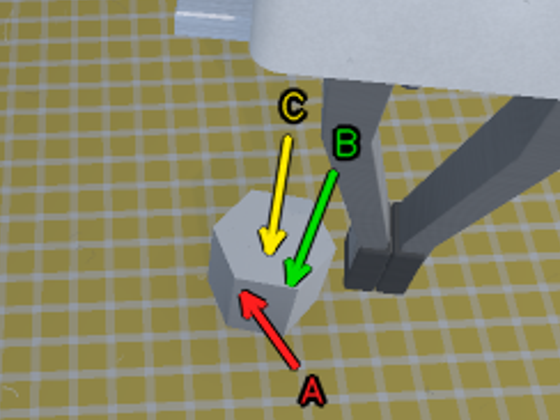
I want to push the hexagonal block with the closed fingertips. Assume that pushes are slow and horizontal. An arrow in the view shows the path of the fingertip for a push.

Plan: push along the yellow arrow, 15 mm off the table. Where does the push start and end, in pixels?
From (288, 138) to (269, 250)

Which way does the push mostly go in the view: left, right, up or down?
down

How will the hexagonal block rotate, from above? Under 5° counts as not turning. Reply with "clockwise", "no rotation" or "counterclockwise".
no rotation
